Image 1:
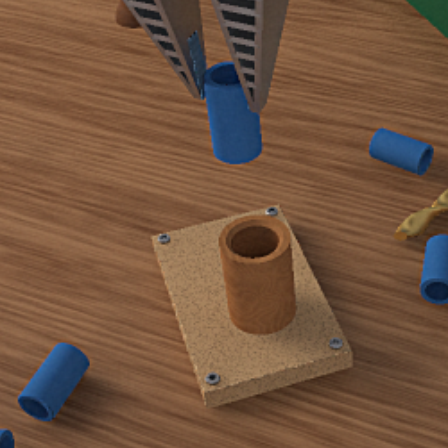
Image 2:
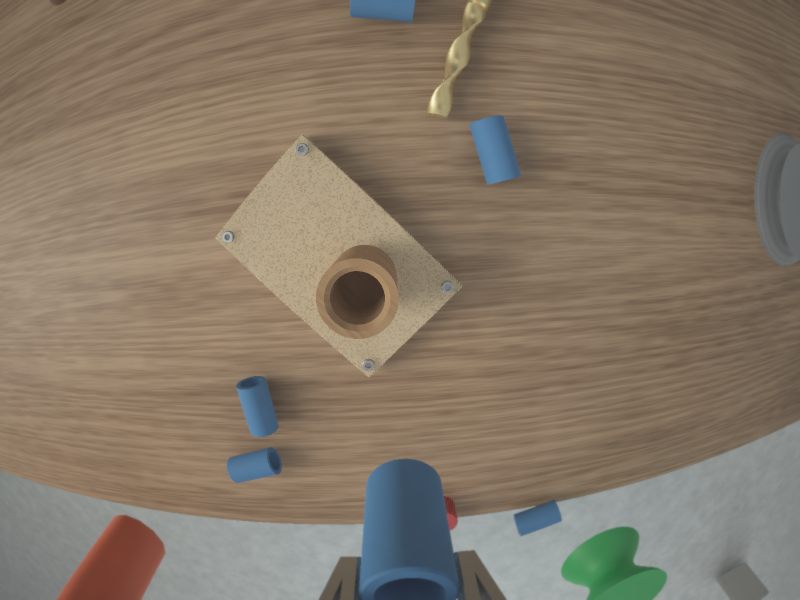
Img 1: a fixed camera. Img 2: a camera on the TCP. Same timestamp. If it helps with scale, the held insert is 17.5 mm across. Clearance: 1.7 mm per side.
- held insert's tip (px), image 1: (237, 149)
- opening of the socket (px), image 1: (254, 238)
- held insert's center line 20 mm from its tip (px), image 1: (232, 102)
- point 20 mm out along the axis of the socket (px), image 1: (250, 202)
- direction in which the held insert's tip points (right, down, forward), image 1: [0.03, 0.71, 0.71]
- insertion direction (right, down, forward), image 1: [0.03, 0.71, 0.71]
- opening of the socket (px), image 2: (356, 299)
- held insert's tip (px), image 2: (404, 487)
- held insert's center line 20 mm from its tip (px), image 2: (407, 552)
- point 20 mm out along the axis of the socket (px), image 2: (351, 314)
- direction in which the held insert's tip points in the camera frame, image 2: [-0.02, -0.25, 0.97]
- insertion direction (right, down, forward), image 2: [-0.02, -0.25, 0.97]
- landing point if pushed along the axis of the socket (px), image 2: (398, 365)
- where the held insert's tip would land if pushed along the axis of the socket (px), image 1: (254, 289)
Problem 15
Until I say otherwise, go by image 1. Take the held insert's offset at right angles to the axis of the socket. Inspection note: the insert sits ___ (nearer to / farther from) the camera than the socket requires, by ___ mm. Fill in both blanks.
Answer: Nearer to, 30.8 mm
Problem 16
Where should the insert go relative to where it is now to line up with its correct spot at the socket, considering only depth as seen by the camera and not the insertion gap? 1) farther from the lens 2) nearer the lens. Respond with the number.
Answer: 1
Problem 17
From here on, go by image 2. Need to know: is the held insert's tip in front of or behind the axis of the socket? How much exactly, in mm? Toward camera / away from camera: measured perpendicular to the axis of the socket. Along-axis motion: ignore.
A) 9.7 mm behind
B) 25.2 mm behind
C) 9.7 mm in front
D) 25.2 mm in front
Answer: B
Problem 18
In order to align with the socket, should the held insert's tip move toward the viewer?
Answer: yes
